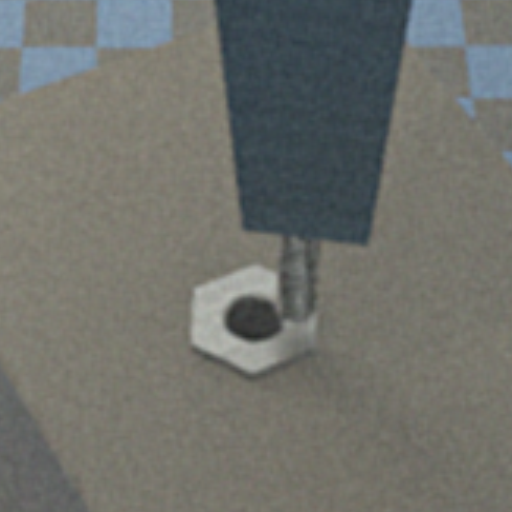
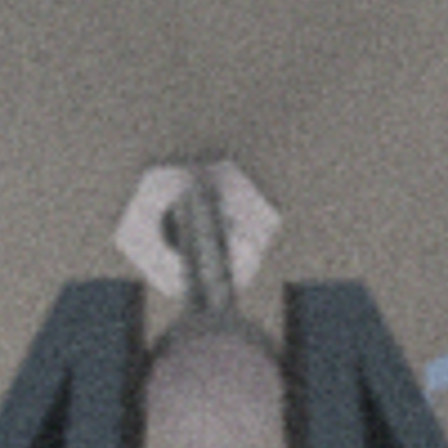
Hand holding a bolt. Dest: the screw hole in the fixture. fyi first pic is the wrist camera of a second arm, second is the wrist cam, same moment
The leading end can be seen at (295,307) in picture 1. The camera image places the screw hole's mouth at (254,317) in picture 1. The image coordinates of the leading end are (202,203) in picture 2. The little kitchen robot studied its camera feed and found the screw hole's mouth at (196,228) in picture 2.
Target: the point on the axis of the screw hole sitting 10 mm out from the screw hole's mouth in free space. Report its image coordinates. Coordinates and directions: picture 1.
(256,244)
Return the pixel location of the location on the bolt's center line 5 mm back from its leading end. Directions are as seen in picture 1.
(297,271)
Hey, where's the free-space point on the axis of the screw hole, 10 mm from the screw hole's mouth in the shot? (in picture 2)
(201,304)
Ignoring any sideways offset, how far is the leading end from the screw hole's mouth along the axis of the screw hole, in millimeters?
3 mm
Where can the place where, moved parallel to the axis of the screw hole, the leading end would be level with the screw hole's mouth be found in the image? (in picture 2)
(201,184)
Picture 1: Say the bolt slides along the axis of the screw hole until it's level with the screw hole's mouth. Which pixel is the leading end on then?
(295,325)
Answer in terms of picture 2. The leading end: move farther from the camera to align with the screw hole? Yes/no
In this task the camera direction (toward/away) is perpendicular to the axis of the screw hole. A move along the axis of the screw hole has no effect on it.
Yes
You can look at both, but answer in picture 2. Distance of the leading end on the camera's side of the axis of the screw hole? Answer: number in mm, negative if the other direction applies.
4
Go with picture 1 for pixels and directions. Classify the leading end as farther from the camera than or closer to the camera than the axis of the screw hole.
Closer
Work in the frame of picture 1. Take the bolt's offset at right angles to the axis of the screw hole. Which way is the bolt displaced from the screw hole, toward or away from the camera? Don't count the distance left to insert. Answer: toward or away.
toward
